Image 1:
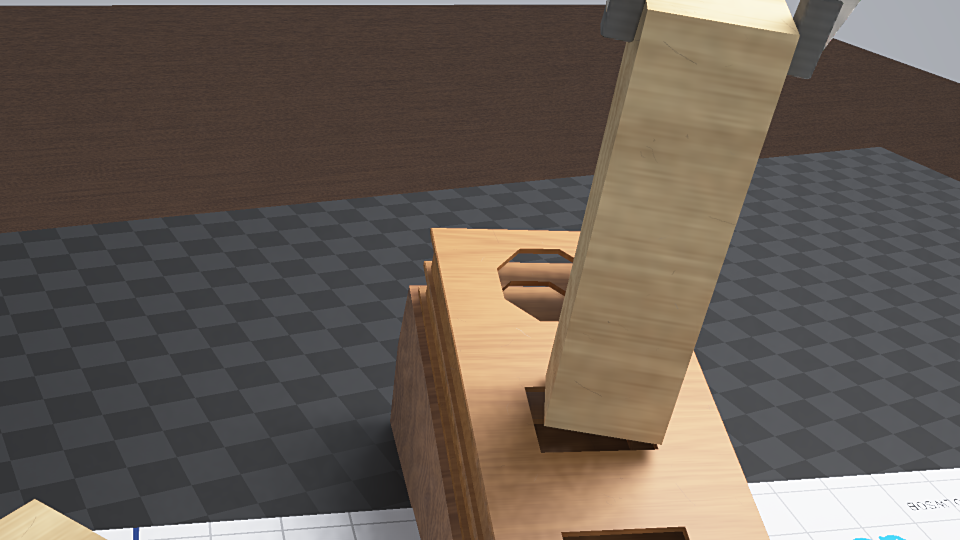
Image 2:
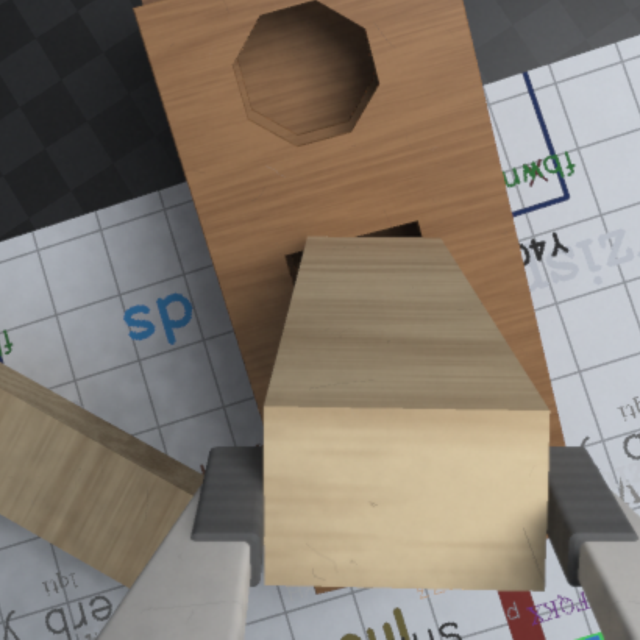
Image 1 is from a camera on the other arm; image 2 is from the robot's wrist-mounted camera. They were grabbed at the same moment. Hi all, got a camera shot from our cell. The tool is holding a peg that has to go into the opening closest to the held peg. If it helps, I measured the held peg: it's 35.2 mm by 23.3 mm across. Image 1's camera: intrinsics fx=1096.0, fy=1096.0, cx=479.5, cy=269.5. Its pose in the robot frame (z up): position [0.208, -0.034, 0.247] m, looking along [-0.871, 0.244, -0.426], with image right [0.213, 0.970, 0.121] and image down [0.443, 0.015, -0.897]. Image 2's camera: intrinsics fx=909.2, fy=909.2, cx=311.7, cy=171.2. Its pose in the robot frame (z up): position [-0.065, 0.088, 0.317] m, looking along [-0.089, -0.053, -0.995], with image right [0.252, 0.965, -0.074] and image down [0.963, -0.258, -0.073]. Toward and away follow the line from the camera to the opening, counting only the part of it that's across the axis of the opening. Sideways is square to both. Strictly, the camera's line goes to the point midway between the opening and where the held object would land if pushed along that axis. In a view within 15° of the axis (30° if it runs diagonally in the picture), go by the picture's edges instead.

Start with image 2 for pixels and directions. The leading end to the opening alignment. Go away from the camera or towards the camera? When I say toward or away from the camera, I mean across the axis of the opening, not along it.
Away

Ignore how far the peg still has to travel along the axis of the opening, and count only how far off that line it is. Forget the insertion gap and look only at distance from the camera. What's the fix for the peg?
Move it away from the camera.

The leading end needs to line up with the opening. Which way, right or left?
Left

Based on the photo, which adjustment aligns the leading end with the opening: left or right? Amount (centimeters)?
Left, 0.29 cm

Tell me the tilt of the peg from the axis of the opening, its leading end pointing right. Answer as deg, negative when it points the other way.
1

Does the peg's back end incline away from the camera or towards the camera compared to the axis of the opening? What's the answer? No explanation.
Towards

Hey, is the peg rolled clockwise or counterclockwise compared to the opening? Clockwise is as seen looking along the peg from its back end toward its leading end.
Clockwise
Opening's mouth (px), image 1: (590, 417)
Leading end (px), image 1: (602, 409)
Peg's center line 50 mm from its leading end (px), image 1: (640, 275)
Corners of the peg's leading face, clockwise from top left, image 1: (545, 374), (656, 393), (661, 445), (543, 425)
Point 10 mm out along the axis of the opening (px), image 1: (598, 396)
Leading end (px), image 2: (373, 280)
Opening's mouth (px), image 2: (362, 280)
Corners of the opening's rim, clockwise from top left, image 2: (284, 255), (418, 220), (439, 305), (308, 339)
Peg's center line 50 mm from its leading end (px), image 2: (380, 330)
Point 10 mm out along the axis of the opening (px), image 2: (365, 293)
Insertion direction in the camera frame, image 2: [-0.01, -0.22, 0.97]
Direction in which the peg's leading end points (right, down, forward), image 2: [0.04, -0.09, 1.00]
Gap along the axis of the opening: 0.35 cm
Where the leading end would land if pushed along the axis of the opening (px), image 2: (372, 276)
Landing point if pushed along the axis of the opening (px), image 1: (599, 416)
